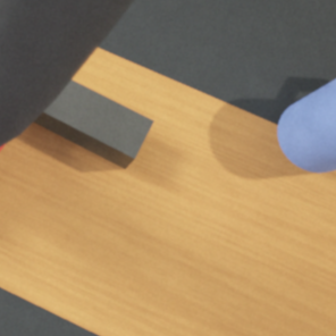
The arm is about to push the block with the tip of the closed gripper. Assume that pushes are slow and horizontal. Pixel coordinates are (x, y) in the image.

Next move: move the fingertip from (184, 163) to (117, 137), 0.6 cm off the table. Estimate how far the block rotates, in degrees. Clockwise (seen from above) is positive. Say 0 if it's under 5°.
0

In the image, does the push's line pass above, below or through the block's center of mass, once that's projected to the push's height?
Through it

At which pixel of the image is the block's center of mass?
(84, 119)

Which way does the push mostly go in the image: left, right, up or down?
left
